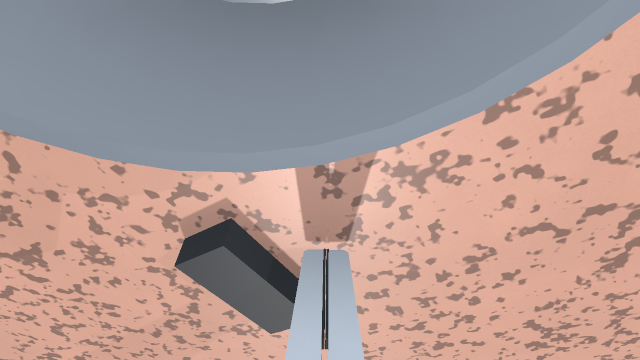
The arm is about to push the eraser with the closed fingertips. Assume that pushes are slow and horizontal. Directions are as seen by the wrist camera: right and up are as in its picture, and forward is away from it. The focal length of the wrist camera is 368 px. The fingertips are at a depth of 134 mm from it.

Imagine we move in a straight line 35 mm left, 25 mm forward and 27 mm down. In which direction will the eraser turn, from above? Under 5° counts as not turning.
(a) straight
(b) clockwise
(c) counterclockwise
b

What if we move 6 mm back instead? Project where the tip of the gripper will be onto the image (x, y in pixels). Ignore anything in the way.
[326, 257]
